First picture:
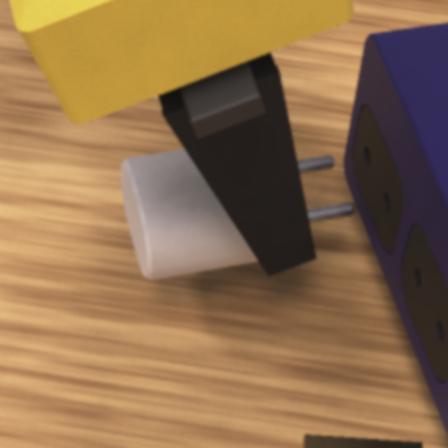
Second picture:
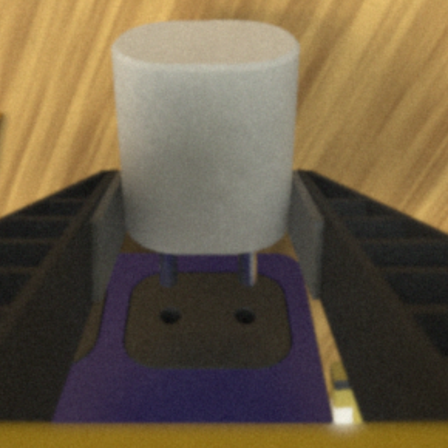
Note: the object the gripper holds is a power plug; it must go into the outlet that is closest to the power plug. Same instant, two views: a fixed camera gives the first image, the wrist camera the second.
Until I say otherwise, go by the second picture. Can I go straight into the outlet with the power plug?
Yes. It's lined up and straight, so slide it straight in.
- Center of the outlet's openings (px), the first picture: [376, 179]
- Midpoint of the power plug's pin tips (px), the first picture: [342, 184]
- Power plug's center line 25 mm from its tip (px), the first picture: [261, 198]
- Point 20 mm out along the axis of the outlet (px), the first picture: [312, 189]
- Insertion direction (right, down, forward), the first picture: [0.97, -0.18, 0.17]
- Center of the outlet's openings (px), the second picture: [207, 315]
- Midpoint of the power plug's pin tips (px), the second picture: [207, 282]
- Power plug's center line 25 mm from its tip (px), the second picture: [207, 198]
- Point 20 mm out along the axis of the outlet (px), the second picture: [207, 252]
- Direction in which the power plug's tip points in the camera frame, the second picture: [0.01, 0.90, 0.44]
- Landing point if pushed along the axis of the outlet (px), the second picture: [207, 315]
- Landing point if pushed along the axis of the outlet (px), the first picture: [376, 179]
